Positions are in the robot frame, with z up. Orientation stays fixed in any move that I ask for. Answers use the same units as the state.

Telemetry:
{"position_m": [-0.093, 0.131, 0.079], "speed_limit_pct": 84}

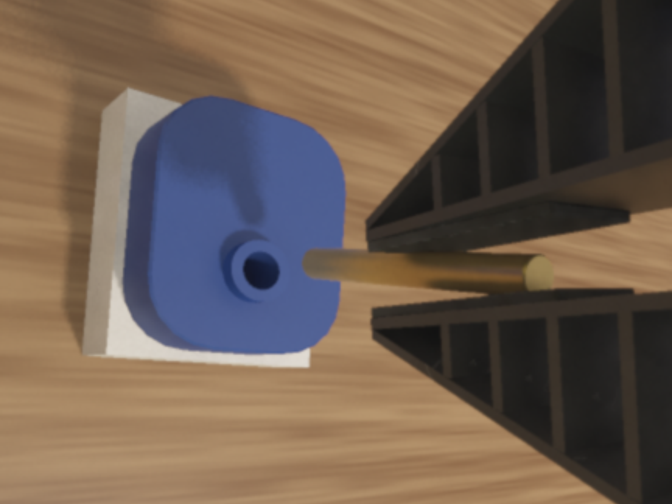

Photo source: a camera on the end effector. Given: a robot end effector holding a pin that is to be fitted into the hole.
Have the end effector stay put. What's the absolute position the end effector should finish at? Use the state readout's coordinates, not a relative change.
[-0.093, 0.131, 0.079]
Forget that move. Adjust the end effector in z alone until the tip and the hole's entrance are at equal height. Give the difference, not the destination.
[0.000, 0.000, -0.014]
